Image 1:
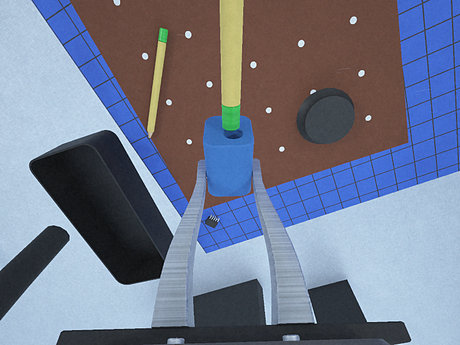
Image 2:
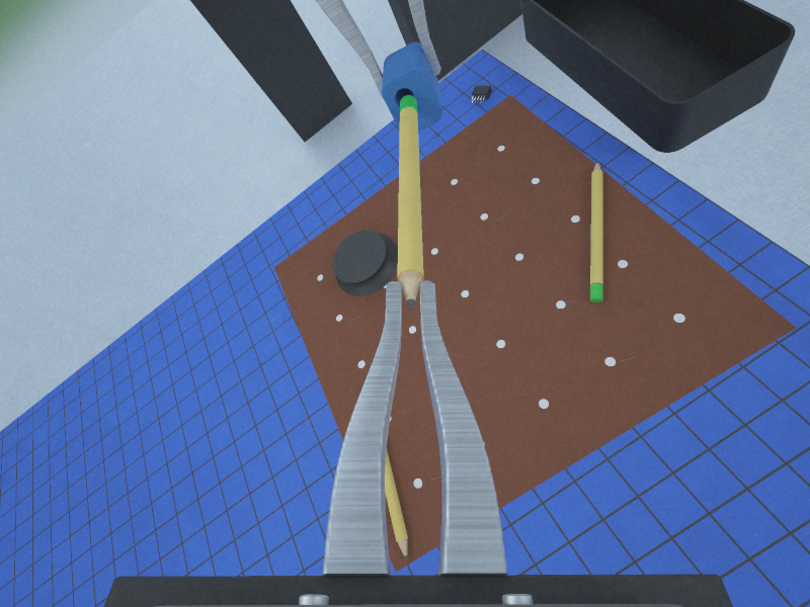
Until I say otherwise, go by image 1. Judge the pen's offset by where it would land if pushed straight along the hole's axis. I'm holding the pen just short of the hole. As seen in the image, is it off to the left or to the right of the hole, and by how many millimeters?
To the left, 1.3 mm
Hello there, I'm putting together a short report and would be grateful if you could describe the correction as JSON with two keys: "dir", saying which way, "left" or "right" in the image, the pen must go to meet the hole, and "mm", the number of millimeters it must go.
{"dir": "right", "mm": 1.3}
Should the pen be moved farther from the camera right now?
No
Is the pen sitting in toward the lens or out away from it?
out
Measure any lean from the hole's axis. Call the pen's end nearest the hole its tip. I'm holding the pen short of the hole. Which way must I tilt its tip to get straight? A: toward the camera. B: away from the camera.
B
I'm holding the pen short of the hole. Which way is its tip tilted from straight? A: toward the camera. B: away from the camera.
A
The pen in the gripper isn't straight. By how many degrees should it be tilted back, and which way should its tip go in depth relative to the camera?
2°, tip away from the camera
